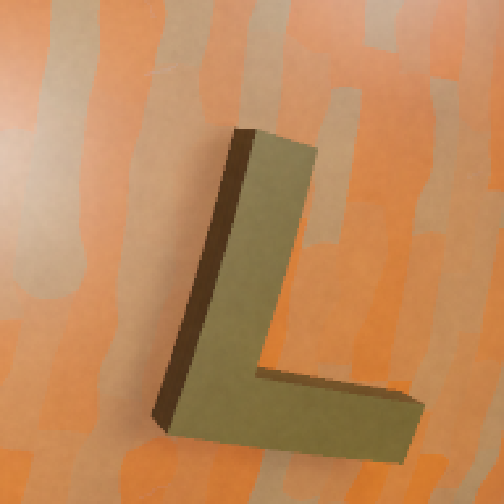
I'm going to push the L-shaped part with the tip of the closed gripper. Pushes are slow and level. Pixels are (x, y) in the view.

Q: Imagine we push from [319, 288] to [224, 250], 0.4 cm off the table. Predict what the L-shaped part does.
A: It slides, and turns counterclockwise by about 15° (seen from above).
